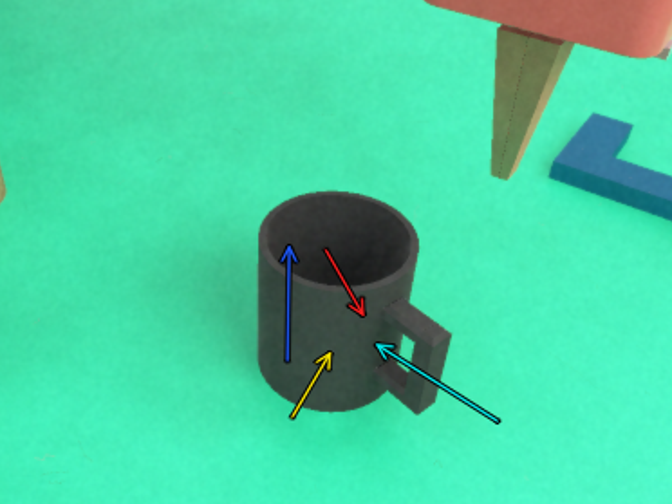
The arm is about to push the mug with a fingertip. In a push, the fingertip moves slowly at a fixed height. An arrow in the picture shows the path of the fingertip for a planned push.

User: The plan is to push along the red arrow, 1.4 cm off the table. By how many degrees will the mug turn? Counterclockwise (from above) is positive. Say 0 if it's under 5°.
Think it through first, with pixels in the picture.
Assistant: The push goes from (325, 249) to (362, 314).
In the picture, it goes mostly down.
The center of mass is at (340, 316). Projected to the push's height, it's at (337, 344).
The push's line passes right of the center of mass.
Pushing down, right of the center of mass, turns it clockwise.
Answer: -27
